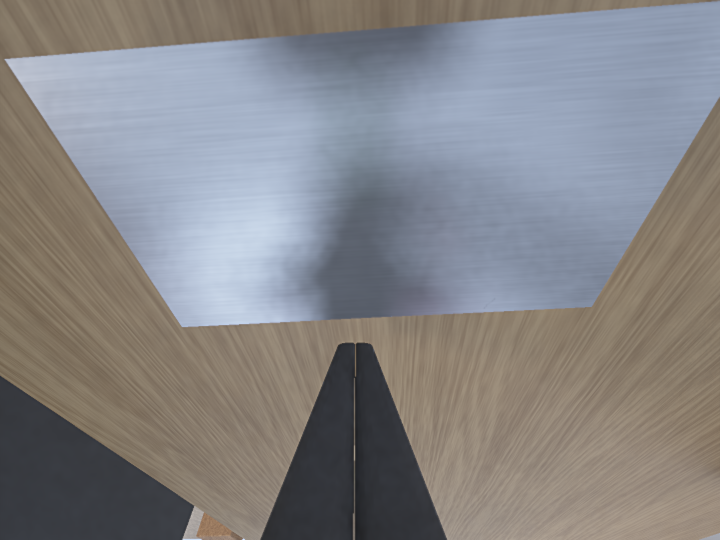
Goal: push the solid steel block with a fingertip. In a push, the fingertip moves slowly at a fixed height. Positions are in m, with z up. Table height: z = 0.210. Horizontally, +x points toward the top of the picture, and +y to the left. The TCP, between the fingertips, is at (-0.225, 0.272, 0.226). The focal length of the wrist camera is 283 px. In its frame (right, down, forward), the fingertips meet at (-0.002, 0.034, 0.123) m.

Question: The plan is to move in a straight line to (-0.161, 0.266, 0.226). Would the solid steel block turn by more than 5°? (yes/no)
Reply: no

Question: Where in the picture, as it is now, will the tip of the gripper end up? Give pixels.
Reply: (373, 214)

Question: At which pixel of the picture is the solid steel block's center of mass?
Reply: (375, 184)

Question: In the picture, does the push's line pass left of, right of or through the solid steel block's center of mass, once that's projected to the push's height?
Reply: Through it

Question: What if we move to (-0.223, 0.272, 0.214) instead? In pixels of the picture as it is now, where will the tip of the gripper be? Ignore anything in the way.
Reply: (355, 325)

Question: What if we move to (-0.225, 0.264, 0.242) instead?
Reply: (374, 383)

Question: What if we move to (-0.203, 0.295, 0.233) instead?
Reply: (293, 330)

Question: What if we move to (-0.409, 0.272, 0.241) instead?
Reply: (357, 510)

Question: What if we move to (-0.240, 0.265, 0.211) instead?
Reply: (369, 344)
